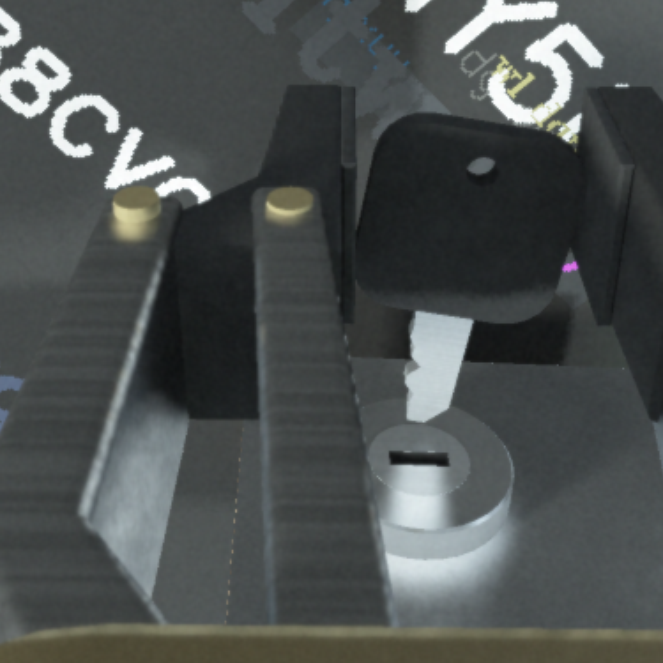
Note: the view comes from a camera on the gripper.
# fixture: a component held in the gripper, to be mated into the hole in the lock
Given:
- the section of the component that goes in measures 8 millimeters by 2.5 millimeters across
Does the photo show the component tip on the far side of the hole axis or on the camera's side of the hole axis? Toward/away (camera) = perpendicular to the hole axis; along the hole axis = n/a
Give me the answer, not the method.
Far side
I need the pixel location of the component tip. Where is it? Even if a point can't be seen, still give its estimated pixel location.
[415, 415]
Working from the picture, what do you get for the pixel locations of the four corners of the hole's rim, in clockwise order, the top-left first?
[388, 450], [447, 452], [450, 467], [389, 464]
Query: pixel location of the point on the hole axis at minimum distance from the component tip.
[421, 441]
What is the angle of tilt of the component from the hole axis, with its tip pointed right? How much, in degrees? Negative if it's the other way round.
-6.3
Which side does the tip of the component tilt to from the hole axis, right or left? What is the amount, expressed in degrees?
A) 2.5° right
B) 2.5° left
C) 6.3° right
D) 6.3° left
D
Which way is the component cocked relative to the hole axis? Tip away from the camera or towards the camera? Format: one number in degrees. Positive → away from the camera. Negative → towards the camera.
-2.7
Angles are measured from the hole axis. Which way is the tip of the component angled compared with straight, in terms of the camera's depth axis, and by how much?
Toward the camera, 2.7°
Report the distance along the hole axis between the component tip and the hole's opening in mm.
3.1 mm
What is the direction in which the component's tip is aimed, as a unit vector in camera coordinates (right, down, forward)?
[-0.17, 0.89, 0.43]
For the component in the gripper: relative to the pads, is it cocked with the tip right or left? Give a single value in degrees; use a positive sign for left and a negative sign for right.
10.0
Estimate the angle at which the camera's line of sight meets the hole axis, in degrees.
47.6
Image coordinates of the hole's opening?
[419, 458]
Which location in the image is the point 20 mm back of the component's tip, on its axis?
[446, 297]
